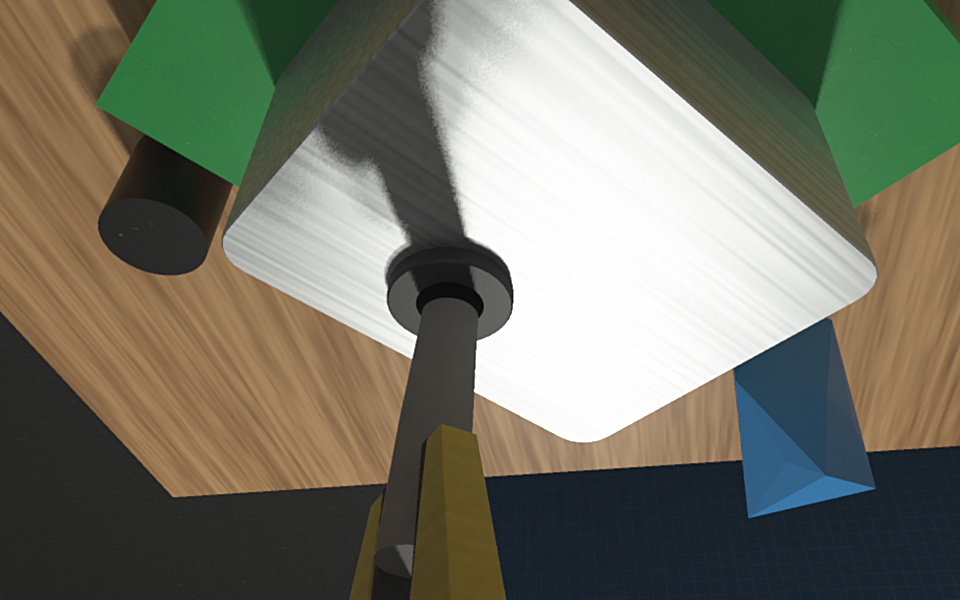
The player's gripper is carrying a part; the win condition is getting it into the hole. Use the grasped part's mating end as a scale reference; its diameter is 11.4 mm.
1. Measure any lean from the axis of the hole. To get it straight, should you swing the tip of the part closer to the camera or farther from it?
farther
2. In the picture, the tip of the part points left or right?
right
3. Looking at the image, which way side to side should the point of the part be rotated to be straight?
Left
